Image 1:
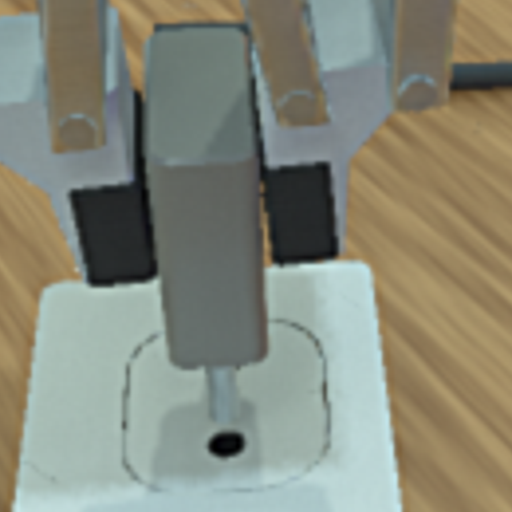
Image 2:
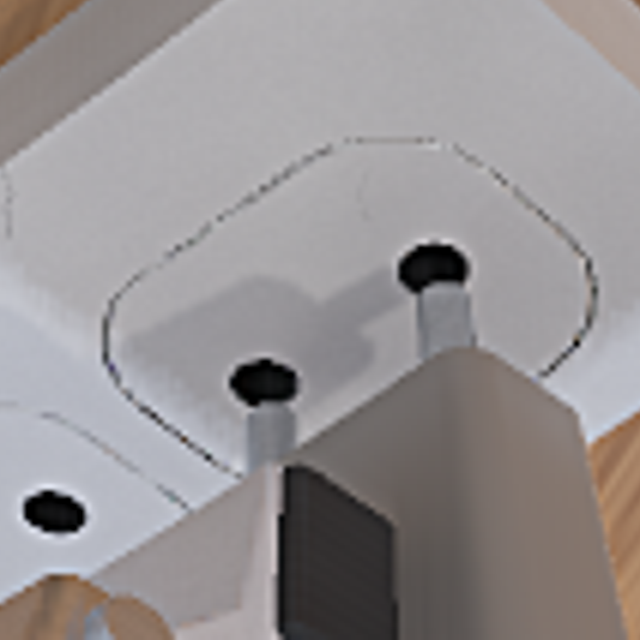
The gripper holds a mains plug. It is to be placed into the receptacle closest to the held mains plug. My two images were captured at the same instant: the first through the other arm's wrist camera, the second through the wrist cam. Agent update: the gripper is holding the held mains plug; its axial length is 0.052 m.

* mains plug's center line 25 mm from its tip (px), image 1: [211, 246]
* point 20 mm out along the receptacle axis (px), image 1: [213, 304]
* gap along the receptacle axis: 5.3 mm
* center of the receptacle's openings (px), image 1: [226, 401]

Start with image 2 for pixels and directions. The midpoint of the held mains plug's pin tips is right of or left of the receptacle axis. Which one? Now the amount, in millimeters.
0.6 mm right

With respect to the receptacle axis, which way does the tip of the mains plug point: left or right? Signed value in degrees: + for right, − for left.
-1
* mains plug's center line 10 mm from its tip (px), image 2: [360, 440]
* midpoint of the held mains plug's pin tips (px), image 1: [222, 372]
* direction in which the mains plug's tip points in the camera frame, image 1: [-0.04, 0.77, 0.64]
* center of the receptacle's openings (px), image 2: [347, 329]
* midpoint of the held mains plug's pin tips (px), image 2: [355, 361]
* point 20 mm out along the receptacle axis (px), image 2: [351, 482]
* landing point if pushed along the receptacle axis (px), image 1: [225, 397]
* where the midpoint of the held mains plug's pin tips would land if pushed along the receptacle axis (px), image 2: [354, 323]

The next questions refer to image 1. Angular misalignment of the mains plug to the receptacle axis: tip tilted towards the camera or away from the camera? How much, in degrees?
1 degree away

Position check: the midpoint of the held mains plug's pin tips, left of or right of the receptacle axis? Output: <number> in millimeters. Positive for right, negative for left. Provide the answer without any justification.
-0.1

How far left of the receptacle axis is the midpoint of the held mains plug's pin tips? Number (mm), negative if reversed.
0.1
